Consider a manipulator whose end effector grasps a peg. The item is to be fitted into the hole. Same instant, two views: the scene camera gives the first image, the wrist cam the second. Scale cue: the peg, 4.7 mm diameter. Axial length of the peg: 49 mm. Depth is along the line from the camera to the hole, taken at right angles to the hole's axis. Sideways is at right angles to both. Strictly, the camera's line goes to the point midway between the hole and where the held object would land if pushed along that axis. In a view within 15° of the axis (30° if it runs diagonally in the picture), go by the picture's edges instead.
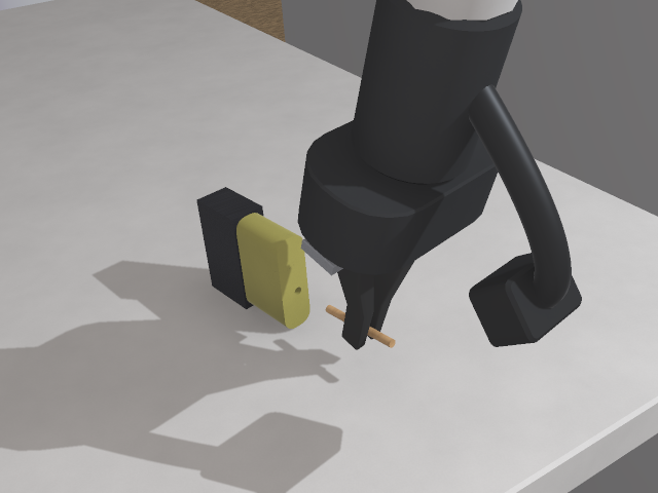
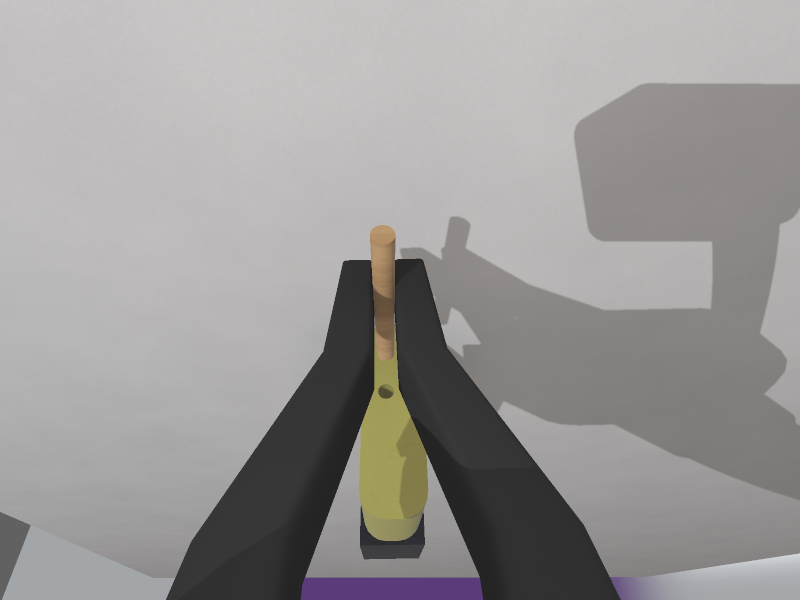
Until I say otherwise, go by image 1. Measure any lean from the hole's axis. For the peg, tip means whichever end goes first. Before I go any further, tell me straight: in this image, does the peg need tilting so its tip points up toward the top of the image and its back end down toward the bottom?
Yes
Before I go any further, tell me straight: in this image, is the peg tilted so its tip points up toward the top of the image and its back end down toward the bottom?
No
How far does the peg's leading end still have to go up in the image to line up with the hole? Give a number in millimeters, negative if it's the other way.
-1
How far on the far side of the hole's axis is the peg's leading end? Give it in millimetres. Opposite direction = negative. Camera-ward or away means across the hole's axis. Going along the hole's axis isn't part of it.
0
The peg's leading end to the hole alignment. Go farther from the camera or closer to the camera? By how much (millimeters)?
0 mm
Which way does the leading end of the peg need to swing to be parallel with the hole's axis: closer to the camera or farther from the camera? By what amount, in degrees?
closer, 1°
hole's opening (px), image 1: (298, 291)
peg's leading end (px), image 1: (328, 308)
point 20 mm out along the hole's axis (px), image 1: (320, 305)
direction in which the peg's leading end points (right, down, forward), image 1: [-0.68, -0.32, 0.66]
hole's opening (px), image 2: (386, 391)
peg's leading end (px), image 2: (385, 353)
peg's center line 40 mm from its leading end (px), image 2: (383, 263)
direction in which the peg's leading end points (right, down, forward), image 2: [-0.01, 0.53, 0.85]
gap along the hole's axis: 27 mm
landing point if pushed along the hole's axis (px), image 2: (385, 393)
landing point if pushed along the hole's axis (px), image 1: (298, 289)
